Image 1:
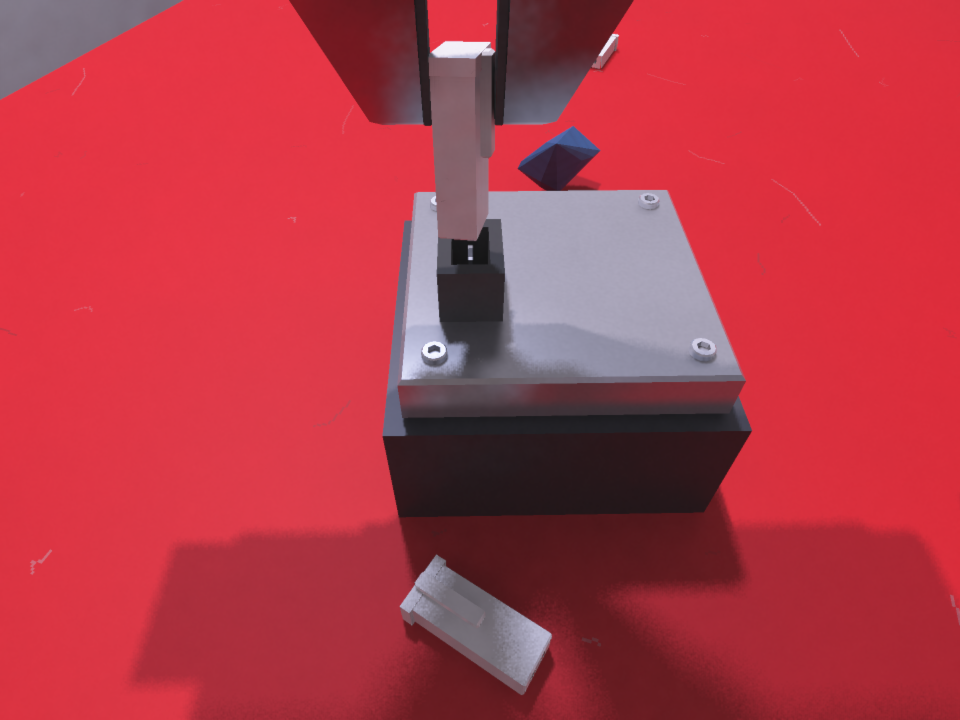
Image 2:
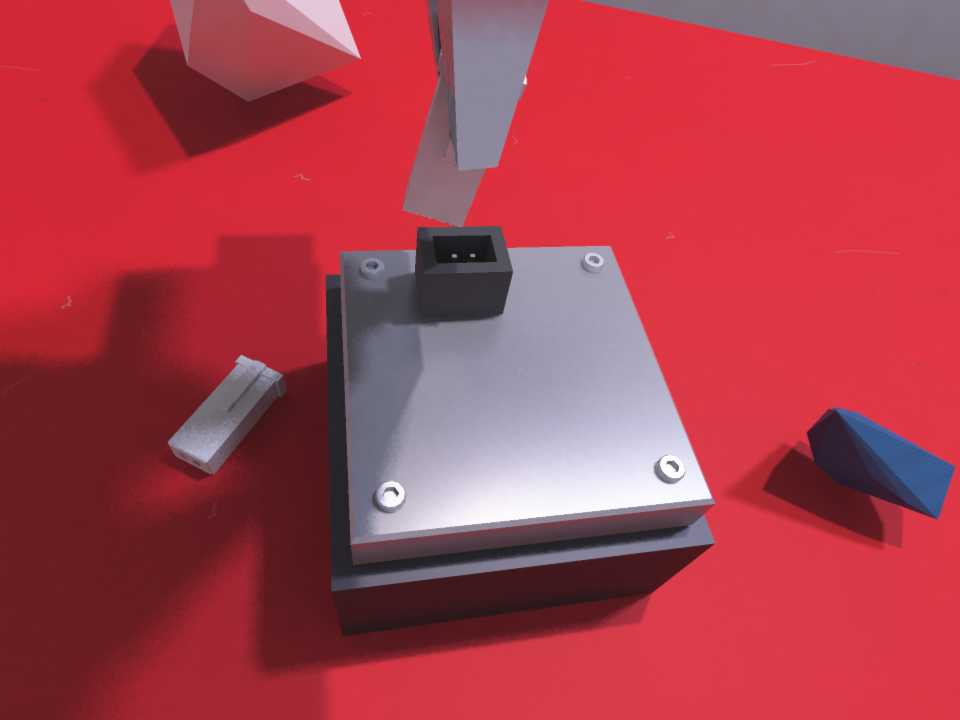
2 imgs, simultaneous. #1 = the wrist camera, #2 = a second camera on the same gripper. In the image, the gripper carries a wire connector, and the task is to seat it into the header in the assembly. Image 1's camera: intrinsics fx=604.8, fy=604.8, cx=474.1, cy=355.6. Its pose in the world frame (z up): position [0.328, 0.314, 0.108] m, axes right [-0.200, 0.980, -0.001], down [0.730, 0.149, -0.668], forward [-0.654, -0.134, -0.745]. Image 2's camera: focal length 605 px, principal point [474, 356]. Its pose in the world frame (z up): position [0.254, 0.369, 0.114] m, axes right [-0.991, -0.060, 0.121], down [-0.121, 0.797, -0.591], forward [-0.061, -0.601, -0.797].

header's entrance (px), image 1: [470, 245]
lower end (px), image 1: [464, 227]
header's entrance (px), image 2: [464, 248]
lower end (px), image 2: [433, 208]
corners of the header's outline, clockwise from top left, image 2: [432, 236], [490, 235], [497, 261], [436, 263]
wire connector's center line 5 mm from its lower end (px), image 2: [443, 181]
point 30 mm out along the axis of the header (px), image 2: [491, 64]
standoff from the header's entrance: 7.4 mm
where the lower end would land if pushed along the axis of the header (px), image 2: [430, 245]
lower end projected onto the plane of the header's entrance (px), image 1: [464, 266]

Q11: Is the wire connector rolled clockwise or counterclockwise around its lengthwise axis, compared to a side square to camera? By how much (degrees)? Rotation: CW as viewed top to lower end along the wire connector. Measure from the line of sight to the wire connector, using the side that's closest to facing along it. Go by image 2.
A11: 7° counterclockwise

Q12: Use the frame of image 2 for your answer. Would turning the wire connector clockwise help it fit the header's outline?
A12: No.

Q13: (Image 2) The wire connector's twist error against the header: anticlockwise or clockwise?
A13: The twist error is clockwise.

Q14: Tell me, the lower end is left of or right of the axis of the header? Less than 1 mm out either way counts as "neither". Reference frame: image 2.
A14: left

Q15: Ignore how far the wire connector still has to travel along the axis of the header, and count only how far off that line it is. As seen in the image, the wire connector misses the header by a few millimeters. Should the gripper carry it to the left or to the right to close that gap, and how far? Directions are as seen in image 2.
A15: To the right, 5.4 mm

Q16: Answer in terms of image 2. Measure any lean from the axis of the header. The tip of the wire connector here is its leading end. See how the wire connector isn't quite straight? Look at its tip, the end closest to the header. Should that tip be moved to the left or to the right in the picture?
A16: Right

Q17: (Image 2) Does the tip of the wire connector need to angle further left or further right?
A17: Further right

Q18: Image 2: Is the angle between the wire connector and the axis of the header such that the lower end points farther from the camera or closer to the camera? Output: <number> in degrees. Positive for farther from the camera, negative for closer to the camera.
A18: -3

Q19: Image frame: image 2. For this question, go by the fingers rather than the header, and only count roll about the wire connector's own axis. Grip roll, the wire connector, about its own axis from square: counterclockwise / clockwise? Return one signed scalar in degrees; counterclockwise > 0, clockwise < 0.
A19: -12

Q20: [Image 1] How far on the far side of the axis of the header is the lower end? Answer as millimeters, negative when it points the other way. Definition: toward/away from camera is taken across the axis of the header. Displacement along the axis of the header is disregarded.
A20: -5.3

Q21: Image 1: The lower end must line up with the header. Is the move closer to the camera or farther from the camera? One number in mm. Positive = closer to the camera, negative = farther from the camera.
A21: -5.3

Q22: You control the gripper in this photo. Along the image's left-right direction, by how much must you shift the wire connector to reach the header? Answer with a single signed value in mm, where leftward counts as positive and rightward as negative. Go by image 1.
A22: -0.9 mm
